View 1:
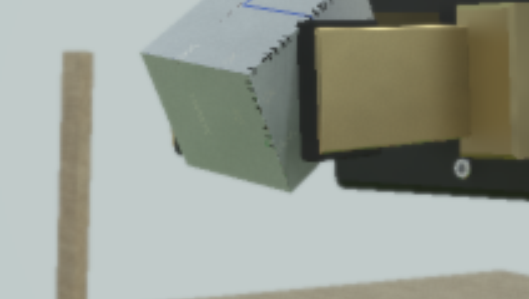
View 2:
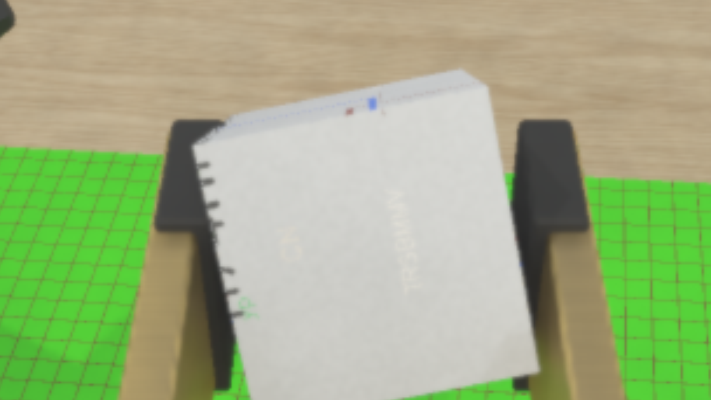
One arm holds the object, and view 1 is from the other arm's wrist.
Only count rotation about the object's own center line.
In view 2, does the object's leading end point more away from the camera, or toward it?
Away
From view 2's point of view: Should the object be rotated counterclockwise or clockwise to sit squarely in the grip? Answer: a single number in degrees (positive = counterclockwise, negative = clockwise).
-11.4
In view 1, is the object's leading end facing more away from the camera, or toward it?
Toward
